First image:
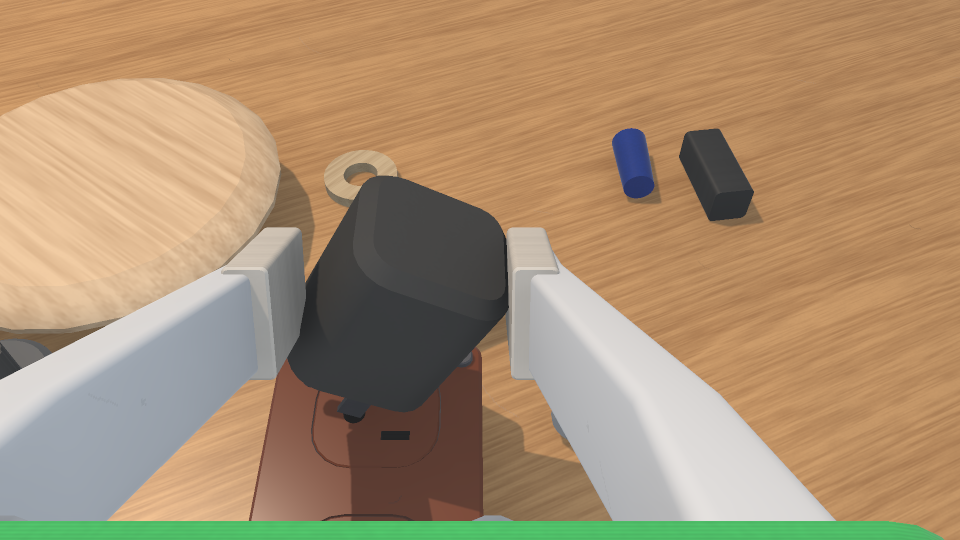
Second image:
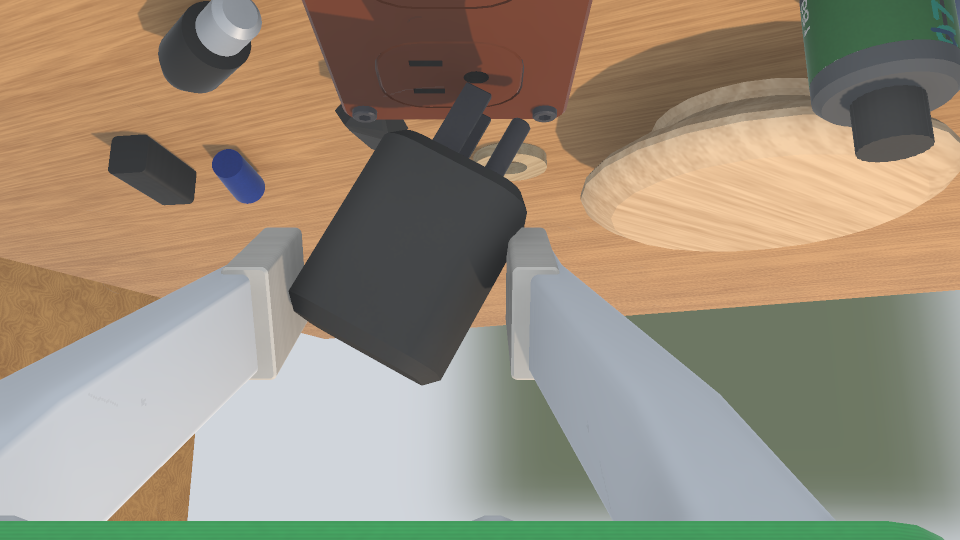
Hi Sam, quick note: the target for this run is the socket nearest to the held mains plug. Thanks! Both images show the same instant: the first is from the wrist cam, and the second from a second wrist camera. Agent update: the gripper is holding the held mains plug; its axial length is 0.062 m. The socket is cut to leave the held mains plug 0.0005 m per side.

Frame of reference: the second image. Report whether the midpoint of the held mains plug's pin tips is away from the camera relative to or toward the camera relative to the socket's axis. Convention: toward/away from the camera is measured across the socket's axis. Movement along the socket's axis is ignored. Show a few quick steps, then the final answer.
The second image: tip at [499, 111], socket at [450, 77]
The first image: tip at [332, 386], socket at [377, 413]
Let g be the gap along the axis, d the offset away from the second image's camera, and s the offset to the right in the second image
s ≈ 11.2 mm
In the second image it looks 7.3 mm out along the axis: 0.88 g + 0.47 d - 0.02 s = 7.3
In the first image it looks 9.1 mm out along the axis: 0.51 g + 0.83 d + 0.21 s = 9.1
Solving: g = 6.3 mm, d = 4.3 mm
Answer: away

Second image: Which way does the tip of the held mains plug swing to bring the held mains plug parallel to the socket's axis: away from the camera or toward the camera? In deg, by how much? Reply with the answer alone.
away, 2°

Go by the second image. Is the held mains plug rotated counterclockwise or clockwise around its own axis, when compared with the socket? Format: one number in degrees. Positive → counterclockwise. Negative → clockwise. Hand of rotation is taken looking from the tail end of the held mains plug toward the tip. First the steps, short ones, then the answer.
Across its tip, its midline runs from [468, 95] to [531, 127]
Matched to the socket, that would run from [468, 95] to [531, 127]
So it's rolled about 0°
Answer: 0

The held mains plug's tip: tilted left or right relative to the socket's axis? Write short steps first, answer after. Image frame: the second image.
Tip at [499, 111]
50 mm back along its center line: [389, 299]
If it were straight, that would be at [501, 326]
The difference has a component of 111.8 px left
At about 4.66 px/mm, that's 111.8 / 4.66 = 24.0 mm
Its tail end leans asin(24.0 / 50) = 29° that way, so its tip points right
Answer: right
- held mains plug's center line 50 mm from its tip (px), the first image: [416, 272]
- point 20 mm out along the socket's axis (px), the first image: [368, 370]
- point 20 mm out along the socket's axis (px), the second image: [449, 160]
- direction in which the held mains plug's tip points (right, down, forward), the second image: [0.48, -0.85, 0.19]
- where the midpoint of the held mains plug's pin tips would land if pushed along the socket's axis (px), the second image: [499, 86]
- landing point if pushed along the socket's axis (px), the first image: [335, 399]
